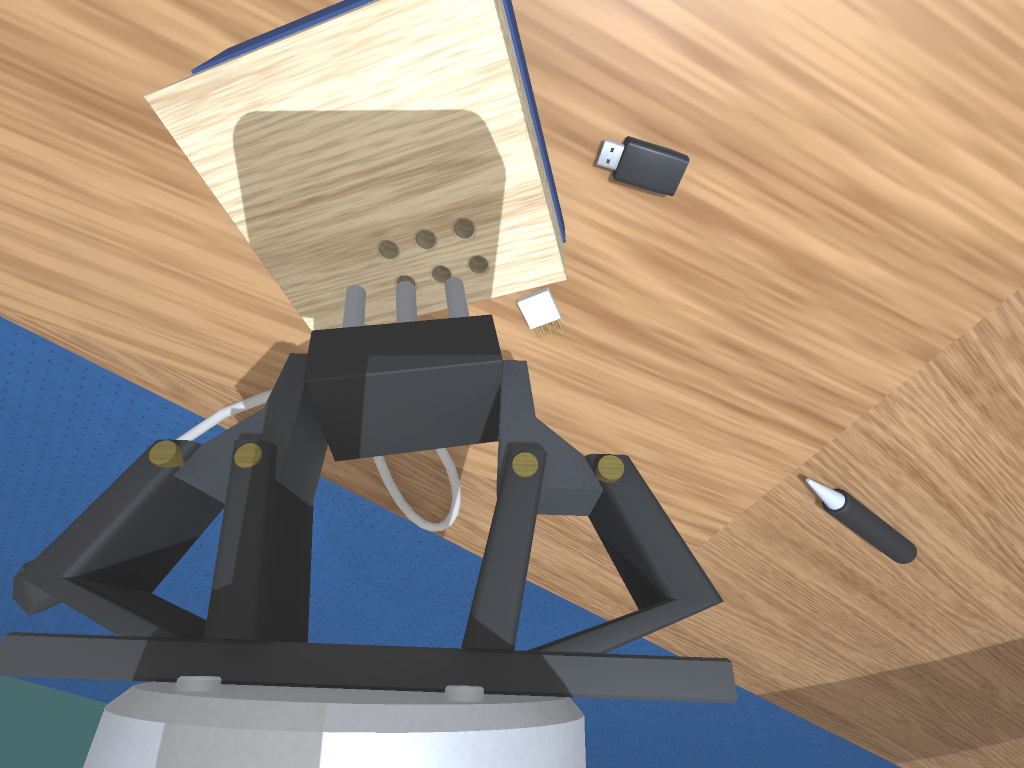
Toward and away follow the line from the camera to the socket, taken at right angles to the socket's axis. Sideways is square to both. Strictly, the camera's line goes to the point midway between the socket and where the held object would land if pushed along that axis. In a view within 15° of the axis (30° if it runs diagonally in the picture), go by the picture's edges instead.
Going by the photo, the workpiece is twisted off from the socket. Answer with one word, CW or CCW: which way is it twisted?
CW
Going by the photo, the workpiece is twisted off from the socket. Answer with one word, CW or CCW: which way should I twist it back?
CCW
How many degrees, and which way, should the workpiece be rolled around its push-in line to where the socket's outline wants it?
17.9° counterclockwise.
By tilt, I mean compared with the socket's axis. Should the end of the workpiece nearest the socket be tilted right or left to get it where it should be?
right
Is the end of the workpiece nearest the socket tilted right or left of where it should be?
left
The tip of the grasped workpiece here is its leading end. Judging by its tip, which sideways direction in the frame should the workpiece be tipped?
Right
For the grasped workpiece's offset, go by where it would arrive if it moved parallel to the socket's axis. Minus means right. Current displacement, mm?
2 mm
